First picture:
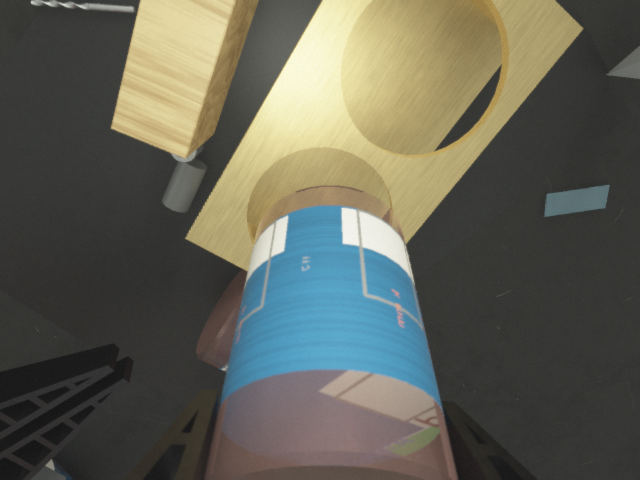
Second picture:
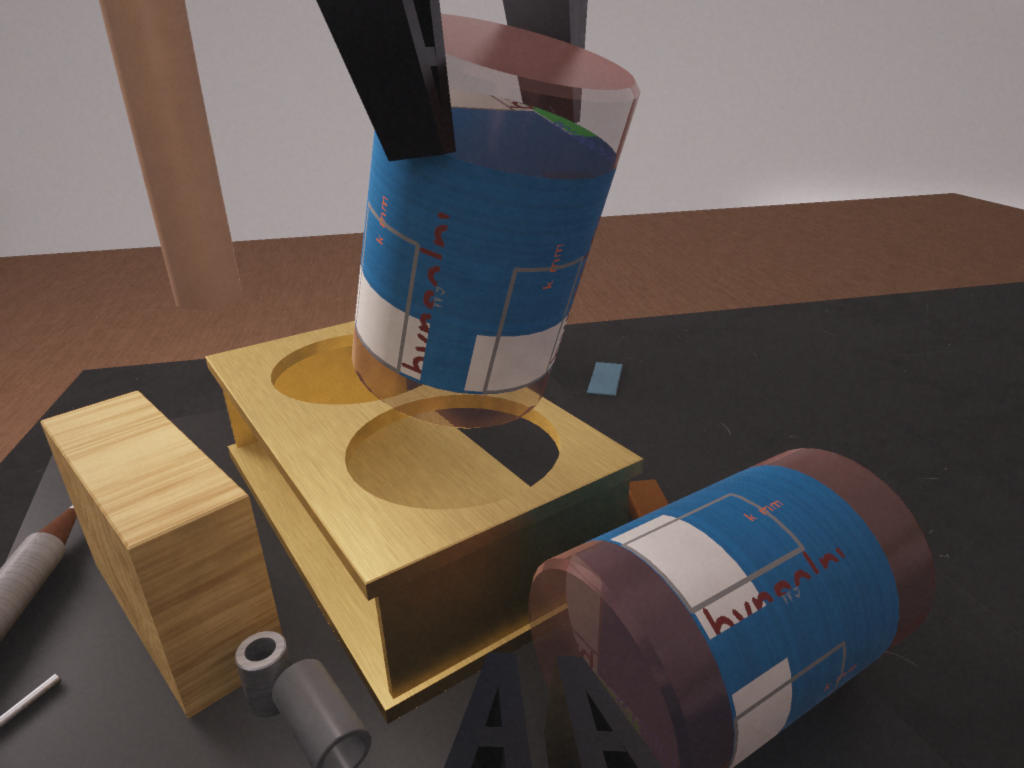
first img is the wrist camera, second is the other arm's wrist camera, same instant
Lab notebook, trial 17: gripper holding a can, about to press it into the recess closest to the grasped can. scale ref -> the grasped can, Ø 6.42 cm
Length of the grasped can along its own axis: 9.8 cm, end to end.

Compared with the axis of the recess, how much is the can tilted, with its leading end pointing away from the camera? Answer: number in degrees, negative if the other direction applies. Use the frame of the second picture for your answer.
11.7
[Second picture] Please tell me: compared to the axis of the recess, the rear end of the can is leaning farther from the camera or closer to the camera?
closer
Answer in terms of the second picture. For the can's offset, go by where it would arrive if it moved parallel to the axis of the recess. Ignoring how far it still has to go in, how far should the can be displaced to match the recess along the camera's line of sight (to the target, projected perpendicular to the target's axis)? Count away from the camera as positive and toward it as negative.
-2 mm
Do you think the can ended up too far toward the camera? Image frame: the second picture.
No
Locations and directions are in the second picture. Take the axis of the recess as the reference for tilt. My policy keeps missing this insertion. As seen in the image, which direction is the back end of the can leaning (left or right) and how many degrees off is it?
Right, 12.8 degrees
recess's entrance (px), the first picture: [320, 220]
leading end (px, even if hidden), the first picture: [329, 243]
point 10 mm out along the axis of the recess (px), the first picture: [321, 228]
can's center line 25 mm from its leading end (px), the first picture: [329, 286]
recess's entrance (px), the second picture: [453, 443]
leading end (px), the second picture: [450, 367]
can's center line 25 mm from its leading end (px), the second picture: [463, 303]
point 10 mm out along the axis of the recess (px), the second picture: [452, 418]
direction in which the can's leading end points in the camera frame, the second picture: [-0.22, 0.78, 0.58]
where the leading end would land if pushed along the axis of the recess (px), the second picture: [455, 440]
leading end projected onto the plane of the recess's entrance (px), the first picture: [324, 219]
